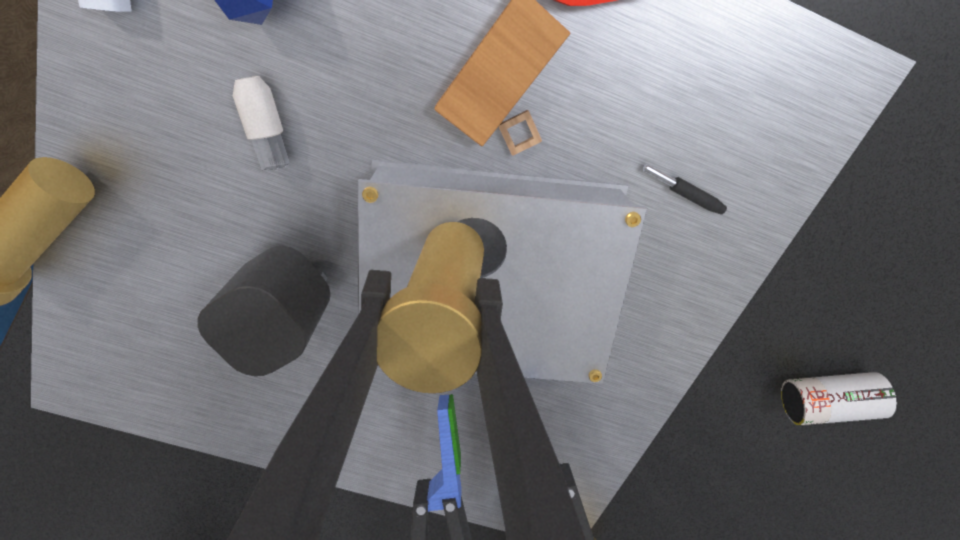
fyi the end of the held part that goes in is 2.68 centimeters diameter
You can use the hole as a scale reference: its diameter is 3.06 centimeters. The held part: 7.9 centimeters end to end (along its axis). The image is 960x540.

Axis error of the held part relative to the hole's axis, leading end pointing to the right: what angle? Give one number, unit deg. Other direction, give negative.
+4
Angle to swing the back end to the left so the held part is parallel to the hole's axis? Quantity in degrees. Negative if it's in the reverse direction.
-4
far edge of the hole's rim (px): (471, 278)
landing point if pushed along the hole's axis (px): (454, 247)
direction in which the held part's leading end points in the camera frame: [0.07, -0.44, 0.90]
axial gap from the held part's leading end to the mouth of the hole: 2.1 mm
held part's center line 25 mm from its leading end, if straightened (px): (451, 274)
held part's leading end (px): (454, 249)
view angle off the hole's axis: 24°
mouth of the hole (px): (473, 249)
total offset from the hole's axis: 8.7 mm
